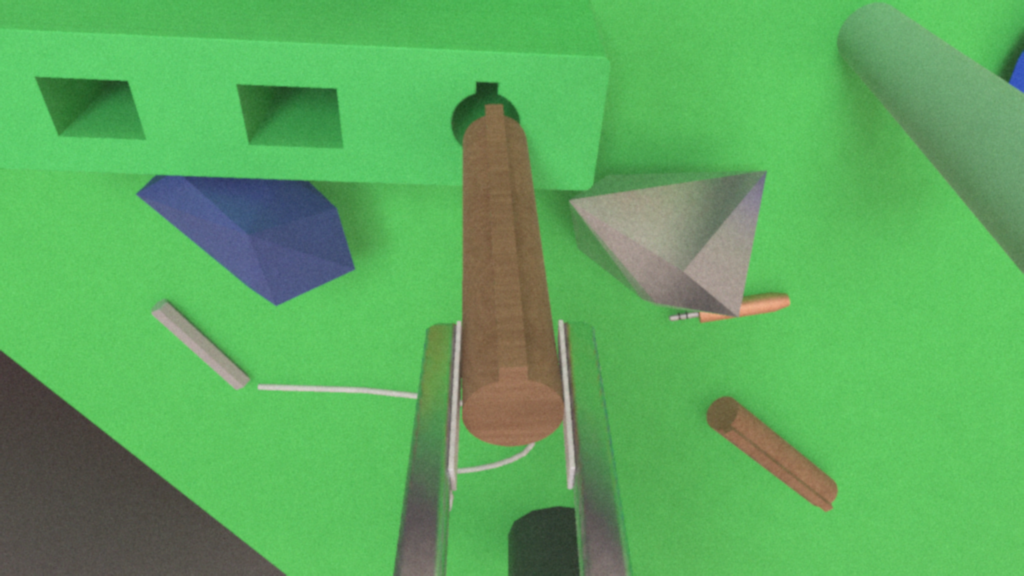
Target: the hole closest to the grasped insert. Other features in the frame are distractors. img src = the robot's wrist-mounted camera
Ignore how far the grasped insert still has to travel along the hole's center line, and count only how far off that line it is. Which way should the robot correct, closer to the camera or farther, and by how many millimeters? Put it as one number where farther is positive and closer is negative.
-3.9 mm
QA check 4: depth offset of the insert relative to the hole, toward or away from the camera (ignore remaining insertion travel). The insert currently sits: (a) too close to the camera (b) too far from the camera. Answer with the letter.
b
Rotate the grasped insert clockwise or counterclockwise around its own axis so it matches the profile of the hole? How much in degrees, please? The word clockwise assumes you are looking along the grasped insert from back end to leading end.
4° clockwise
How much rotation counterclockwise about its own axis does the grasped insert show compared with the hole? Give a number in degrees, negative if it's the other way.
+4
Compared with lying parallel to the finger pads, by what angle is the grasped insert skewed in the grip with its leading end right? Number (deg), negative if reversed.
-2
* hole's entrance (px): (485, 125)
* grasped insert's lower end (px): (494, 144)
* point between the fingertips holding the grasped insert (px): (510, 331)
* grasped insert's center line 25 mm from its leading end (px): (498, 188)
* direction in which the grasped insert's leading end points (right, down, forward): [-0.05, -0.64, 0.76]
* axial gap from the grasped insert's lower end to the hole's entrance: 4.5 mm
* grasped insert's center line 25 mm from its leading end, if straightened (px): (494, 188)
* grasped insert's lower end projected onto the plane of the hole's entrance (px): (494, 137)
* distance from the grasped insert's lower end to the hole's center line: 4.8 mm
